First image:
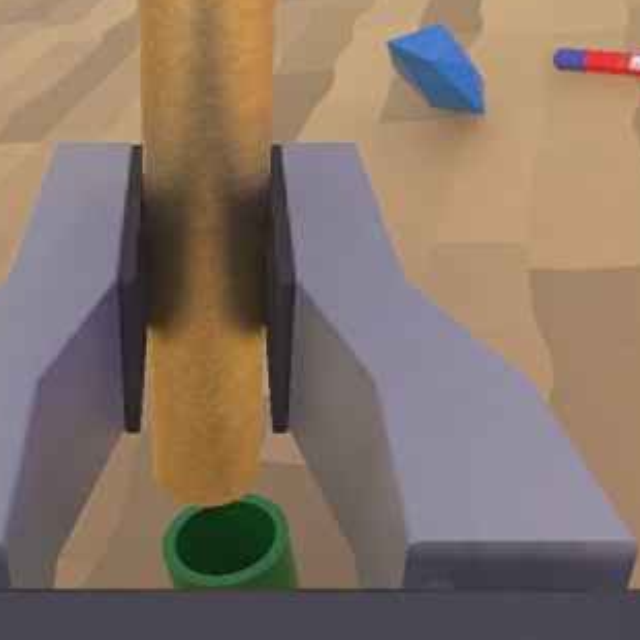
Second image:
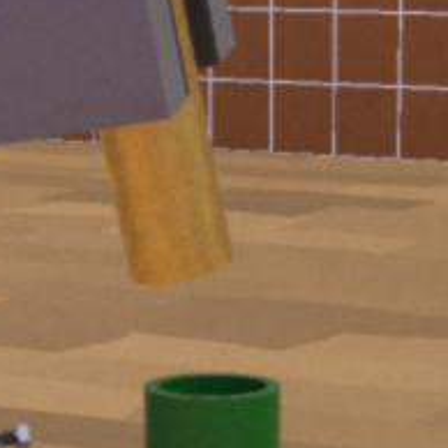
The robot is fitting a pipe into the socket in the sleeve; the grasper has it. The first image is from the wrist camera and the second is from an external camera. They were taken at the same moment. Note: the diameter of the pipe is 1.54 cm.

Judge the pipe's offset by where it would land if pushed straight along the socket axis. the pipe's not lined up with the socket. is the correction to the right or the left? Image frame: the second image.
to the right
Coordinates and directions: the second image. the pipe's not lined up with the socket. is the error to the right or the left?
to the left
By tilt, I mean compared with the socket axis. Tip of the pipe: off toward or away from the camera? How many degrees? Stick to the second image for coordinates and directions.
Away, 8°
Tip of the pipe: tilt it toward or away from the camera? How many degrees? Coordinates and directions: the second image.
Toward, 8°
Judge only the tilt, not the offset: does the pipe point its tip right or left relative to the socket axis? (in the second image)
Right
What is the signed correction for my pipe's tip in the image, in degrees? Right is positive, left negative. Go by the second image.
-11°
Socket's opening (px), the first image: (225, 536)
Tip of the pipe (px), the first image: (206, 465)
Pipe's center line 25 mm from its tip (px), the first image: (206, 332)
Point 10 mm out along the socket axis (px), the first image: (213, 485)
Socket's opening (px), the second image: (212, 385)
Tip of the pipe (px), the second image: (181, 266)
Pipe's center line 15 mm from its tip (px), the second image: (161, 167)
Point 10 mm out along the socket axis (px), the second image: (212, 317)
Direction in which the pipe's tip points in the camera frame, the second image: [0.21, 0.91, 0.36]
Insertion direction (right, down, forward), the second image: [0.01, 0.97, 0.23]
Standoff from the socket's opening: 17.5 mm
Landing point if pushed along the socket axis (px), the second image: (181, 384)
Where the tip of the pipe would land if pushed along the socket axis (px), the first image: (228, 557)
